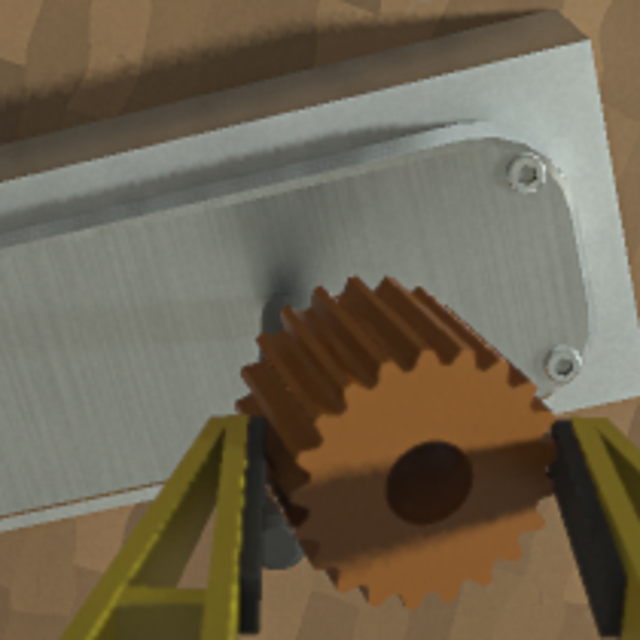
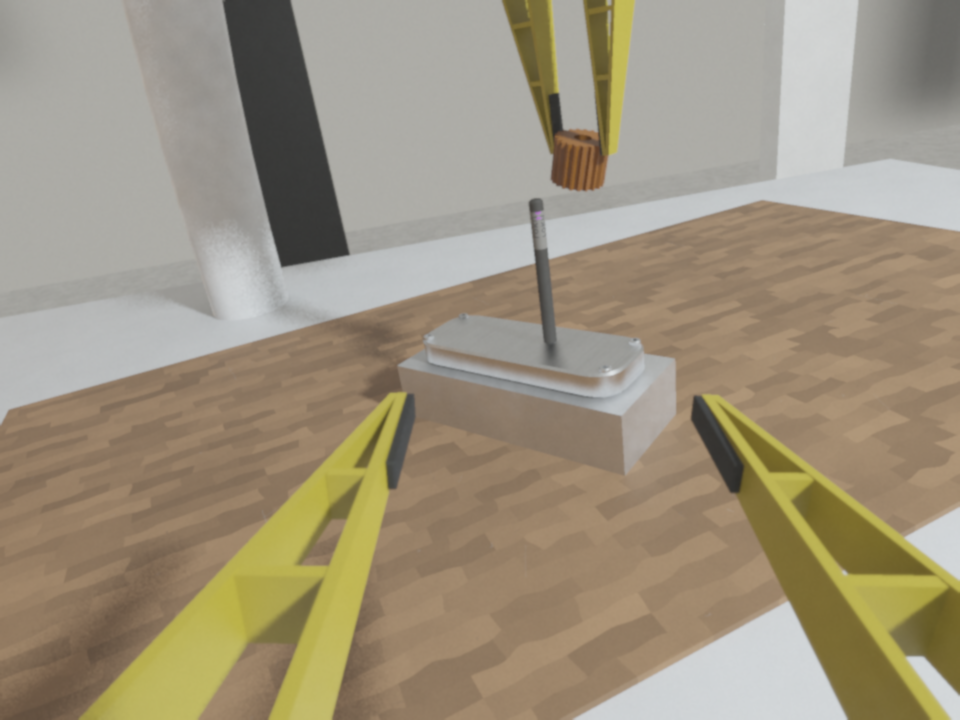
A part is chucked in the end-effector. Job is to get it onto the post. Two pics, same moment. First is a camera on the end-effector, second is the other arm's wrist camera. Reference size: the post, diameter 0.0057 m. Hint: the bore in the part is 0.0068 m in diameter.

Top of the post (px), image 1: (276, 547)
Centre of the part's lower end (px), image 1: (357, 395)
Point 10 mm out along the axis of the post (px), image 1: (274, 607)
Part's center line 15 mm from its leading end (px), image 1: (420, 472)
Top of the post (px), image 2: (535, 199)
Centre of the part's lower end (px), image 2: (577, 181)
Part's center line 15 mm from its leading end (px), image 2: (582, 142)
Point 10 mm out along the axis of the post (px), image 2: (532, 172)
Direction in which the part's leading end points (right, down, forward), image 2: [-0.04, 0.79, 0.61]
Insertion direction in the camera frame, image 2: [0.14, 0.90, 0.42]
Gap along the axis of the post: 4 mm
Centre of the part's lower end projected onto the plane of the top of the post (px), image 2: (577, 190)
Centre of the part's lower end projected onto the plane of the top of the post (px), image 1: (355, 378)

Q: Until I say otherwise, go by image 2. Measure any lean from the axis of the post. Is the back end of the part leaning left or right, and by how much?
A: Right, 11°

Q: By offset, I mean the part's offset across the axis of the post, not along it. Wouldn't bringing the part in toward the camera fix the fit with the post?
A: Yes

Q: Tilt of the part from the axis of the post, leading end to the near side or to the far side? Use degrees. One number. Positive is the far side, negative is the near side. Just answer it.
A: 12

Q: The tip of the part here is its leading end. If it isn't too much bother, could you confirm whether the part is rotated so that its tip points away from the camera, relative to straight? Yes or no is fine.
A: Yes

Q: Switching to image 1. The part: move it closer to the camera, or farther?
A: Farther

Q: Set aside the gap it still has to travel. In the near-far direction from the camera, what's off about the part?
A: It's too near the camera.
